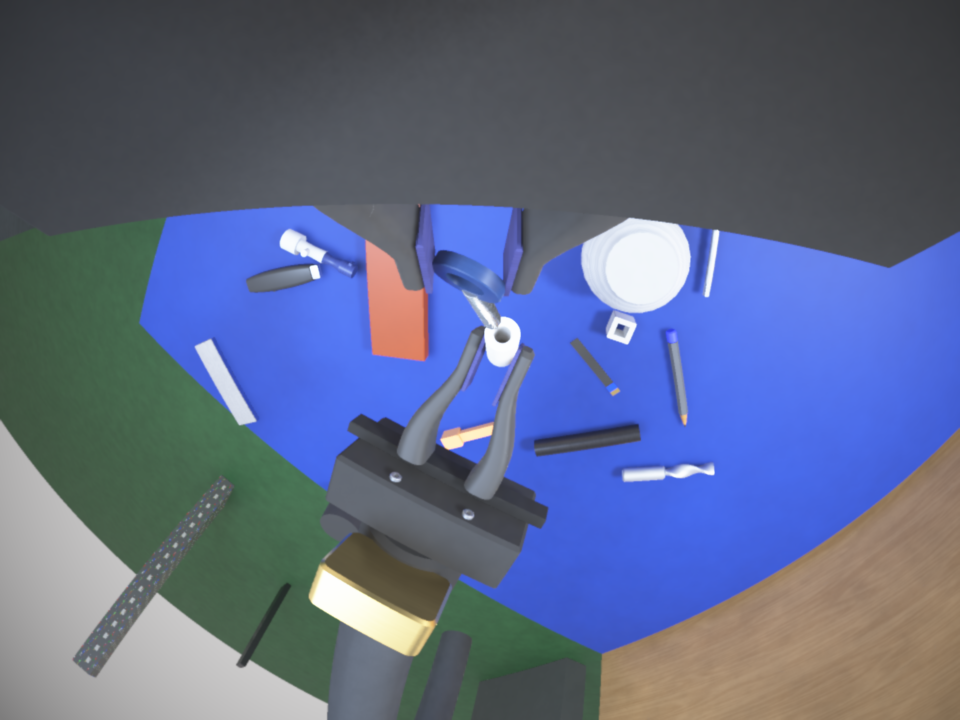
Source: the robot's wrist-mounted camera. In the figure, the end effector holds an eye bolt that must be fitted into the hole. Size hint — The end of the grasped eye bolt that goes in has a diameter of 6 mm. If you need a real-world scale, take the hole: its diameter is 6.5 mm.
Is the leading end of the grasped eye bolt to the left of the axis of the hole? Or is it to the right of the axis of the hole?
left
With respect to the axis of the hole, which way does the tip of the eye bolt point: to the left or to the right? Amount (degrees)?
right, 8°
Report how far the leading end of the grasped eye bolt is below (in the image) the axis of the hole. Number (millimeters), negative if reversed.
-0.1
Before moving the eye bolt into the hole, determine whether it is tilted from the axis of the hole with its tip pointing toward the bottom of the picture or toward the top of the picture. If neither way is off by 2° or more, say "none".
none
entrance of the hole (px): (502, 334)
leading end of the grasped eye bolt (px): (492, 321)
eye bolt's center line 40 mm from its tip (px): (465, 272)
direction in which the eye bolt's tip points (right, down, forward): [0.18, 0.21, 0.96]
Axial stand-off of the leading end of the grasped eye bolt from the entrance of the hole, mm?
Unclear from nearly end-on: probably 9 to 25 mm. A look from the side would help.
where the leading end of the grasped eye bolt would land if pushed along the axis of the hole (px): (493, 333)
